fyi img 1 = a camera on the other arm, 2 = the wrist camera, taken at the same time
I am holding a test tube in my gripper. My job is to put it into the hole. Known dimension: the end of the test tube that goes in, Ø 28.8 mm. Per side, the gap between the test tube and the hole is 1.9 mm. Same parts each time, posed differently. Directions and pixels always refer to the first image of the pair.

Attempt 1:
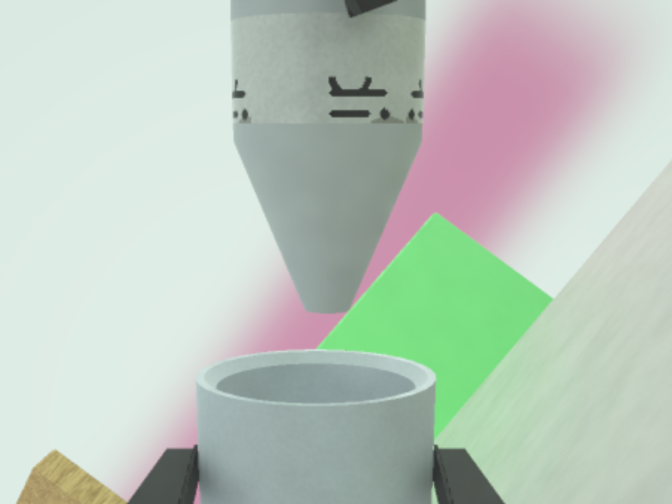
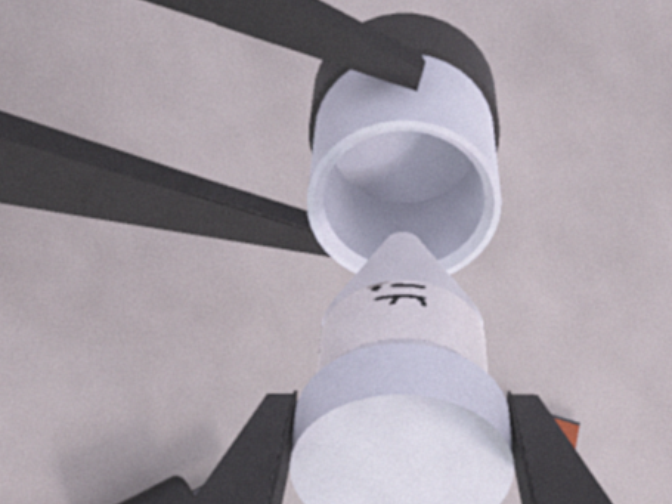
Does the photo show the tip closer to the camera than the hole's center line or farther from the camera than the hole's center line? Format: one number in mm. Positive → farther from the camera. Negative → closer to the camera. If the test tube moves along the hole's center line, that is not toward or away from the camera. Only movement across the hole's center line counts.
0.3
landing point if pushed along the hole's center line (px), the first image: (326, 374)
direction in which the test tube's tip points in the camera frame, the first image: [0.00, 0.96, 0.29]
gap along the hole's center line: 10.6 mm

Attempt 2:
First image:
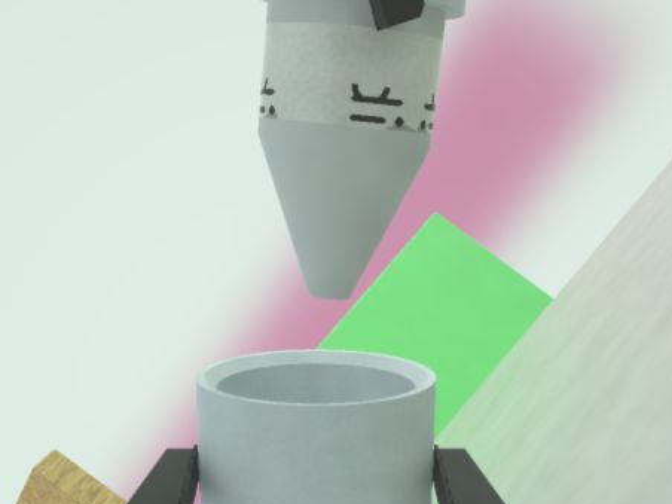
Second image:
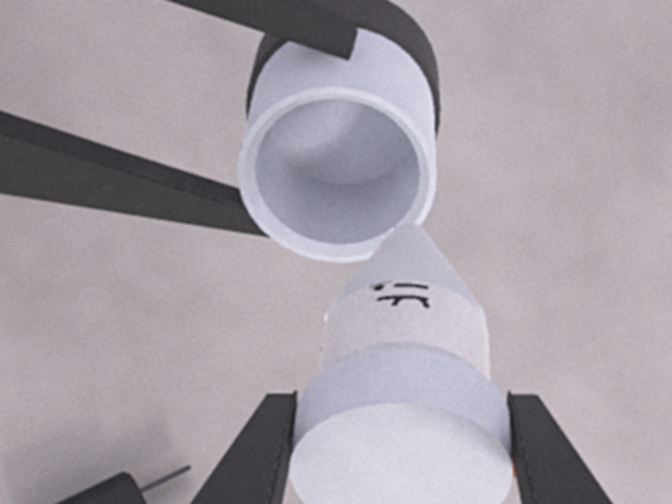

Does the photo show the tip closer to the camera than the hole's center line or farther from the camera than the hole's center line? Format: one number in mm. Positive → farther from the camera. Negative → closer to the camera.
15.2
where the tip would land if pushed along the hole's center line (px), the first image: (328, 354)
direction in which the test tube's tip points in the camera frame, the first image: [-0.09, 0.95, 0.29]
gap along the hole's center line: 10.4 mm

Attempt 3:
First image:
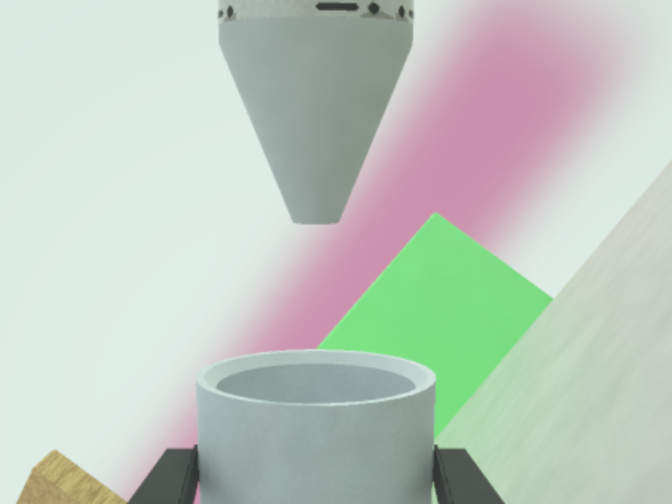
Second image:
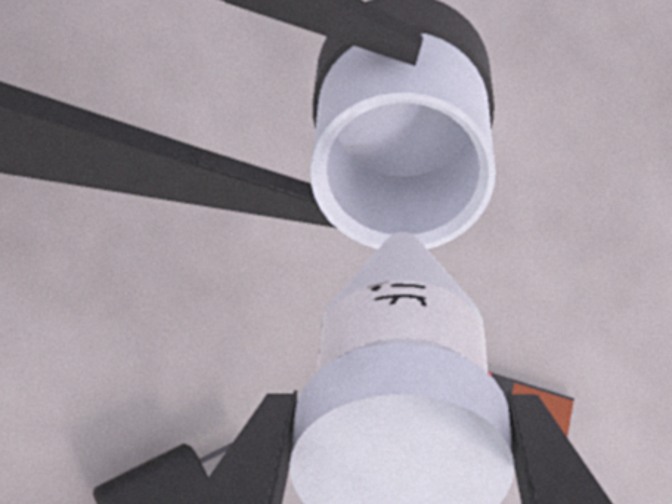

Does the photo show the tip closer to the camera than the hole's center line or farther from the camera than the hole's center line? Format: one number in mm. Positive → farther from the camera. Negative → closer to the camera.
0.0
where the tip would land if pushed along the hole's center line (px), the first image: (315, 374)
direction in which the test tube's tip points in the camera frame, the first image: [0.00, 0.96, 0.29]
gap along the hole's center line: 24.3 mm
